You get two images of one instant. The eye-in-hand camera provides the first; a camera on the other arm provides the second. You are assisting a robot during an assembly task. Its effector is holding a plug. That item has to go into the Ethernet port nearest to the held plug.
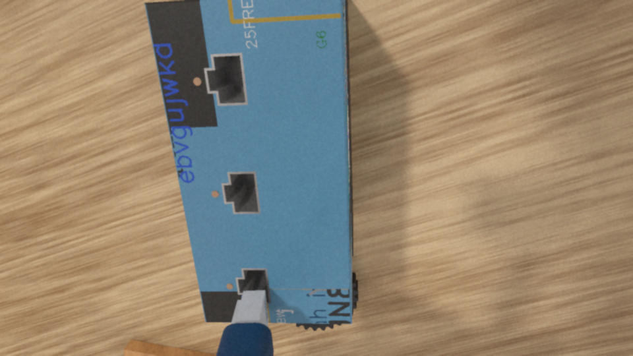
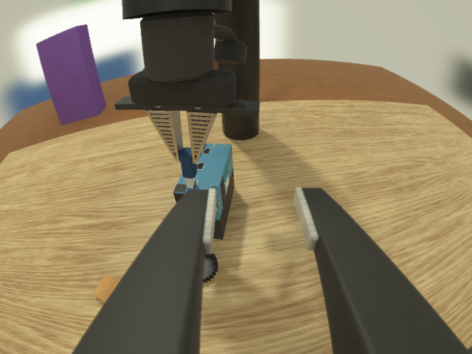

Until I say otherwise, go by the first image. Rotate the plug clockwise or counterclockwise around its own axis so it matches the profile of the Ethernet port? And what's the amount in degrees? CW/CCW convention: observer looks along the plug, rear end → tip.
0°

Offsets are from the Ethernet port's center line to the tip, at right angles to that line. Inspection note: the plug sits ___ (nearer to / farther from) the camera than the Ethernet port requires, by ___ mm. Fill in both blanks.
Farther from, 4.5 mm

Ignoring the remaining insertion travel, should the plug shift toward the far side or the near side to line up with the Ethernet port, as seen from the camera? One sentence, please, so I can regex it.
It should shift toward the near side.

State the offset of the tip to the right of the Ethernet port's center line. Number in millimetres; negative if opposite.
1.9

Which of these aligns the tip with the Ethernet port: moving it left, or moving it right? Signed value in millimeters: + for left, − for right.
1.9
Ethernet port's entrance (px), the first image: [256, 286]
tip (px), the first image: [256, 305]
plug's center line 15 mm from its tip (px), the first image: [248, 341]
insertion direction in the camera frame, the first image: [0.08, -0.38, 0.92]
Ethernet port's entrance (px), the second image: [193, 183]
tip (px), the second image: [191, 184]
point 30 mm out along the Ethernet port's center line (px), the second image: [188, 161]
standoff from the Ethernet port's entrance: 3.1 mm
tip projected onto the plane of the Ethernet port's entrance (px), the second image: [191, 186]
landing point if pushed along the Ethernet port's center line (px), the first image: [258, 298]

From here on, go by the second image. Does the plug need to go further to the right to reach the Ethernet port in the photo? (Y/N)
Y
